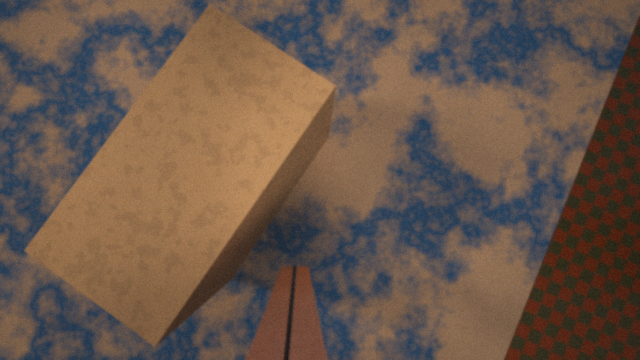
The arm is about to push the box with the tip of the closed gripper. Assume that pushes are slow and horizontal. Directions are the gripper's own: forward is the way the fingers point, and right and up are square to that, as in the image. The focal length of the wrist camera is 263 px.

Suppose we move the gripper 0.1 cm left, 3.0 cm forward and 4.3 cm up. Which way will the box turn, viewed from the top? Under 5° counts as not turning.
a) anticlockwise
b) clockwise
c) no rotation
a
